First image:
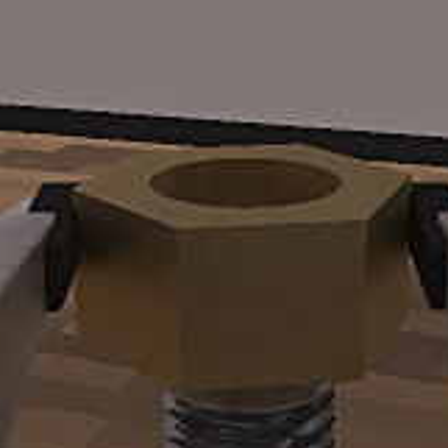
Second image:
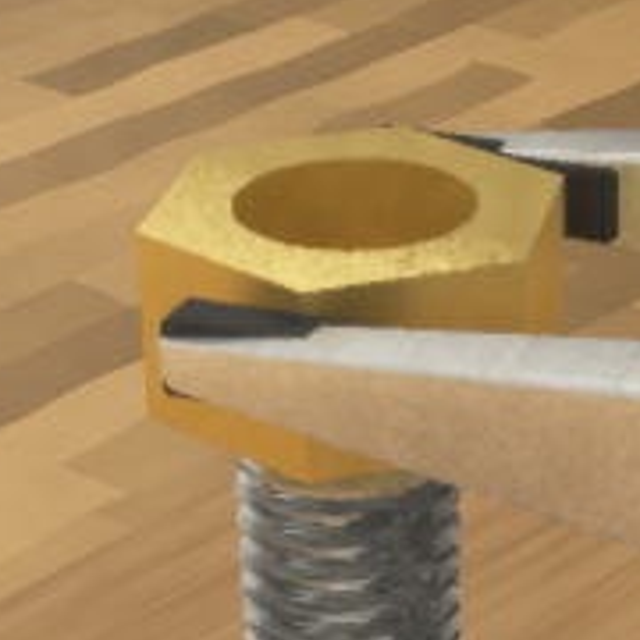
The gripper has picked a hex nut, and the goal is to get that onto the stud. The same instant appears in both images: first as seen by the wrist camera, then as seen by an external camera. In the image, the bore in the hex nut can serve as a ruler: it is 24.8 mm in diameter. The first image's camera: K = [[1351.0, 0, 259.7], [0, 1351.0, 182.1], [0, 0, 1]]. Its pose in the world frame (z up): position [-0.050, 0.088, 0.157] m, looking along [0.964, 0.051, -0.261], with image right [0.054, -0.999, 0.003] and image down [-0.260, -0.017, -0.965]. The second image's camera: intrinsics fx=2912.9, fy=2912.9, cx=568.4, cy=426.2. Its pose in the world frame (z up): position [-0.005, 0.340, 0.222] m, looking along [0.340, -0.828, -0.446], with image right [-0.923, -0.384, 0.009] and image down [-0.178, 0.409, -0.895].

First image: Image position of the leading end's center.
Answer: [245, 329]
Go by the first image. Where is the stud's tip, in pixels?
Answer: [248, 367]
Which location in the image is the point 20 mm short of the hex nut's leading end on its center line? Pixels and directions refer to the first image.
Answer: [245, 184]
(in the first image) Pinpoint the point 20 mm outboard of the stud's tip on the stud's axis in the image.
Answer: [249, 225]
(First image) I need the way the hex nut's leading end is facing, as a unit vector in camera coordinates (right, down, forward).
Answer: [0.00, 0.97, 0.26]
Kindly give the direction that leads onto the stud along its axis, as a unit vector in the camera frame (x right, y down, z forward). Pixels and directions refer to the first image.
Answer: [0.00, 0.97, 0.26]
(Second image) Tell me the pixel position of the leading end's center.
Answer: [359, 387]
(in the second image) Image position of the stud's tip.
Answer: [347, 436]
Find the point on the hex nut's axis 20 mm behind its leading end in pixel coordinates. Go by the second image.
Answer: [355, 206]
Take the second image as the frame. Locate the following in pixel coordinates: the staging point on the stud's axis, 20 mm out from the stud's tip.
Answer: [342, 259]
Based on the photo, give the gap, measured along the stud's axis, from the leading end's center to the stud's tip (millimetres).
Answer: 6 mm
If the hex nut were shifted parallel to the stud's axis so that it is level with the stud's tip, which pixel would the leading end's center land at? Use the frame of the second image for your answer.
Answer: [361, 440]
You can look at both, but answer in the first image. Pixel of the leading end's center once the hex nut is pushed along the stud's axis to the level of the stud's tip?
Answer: [245, 372]
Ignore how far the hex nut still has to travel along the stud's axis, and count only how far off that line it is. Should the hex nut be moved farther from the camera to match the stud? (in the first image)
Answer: Yes
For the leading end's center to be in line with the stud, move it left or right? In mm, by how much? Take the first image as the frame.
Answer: 0 mm
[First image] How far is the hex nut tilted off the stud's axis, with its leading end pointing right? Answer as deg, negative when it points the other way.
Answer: 0
